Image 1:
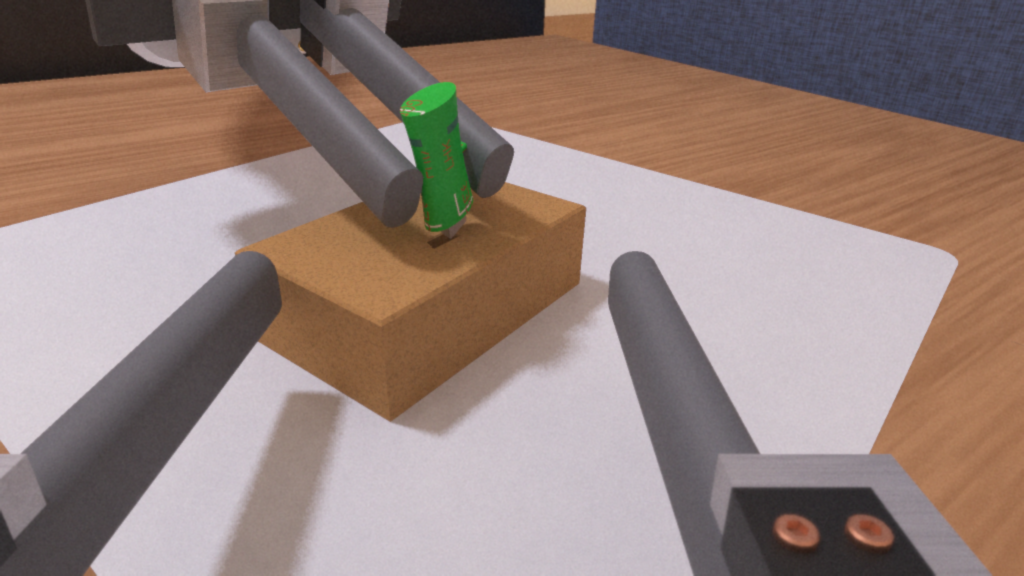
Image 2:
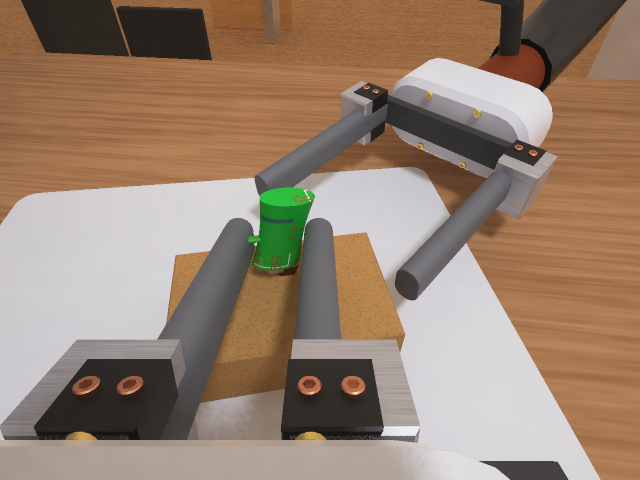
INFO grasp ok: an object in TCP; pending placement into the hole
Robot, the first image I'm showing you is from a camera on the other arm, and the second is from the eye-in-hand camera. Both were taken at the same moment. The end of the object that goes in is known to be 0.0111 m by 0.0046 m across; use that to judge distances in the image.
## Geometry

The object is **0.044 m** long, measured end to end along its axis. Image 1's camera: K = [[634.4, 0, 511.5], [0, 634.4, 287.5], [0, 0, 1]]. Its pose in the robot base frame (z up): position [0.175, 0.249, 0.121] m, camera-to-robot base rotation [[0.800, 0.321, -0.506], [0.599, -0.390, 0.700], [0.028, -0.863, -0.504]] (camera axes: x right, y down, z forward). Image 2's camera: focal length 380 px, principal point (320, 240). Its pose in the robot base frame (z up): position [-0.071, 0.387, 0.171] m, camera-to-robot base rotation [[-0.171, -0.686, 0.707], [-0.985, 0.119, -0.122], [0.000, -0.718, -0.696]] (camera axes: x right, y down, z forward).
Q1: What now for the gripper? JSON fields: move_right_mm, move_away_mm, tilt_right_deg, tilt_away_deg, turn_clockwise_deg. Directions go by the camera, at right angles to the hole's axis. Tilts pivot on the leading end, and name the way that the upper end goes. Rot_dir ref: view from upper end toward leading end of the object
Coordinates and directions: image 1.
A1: {"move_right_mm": -3.8, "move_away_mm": -4.1, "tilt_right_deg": 8, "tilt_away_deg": 8, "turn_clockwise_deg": 12}
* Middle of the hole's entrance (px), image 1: (440, 239)
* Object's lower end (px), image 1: (452, 228)
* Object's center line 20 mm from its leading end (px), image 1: (442, 173)
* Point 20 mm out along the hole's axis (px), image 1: (439, 179)
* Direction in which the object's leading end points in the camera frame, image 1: [0.09, 0.77, 0.63]
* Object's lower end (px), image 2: (275, 269)
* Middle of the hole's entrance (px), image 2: (287, 270)
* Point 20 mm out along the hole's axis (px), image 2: (284, 241)
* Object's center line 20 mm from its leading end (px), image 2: (280, 239)
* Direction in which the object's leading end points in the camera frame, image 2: [-0.20, 0.73, 0.66]
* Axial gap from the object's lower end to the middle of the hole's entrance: 2 mm
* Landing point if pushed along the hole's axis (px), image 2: (275, 272)
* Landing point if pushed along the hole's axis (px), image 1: (452, 233)
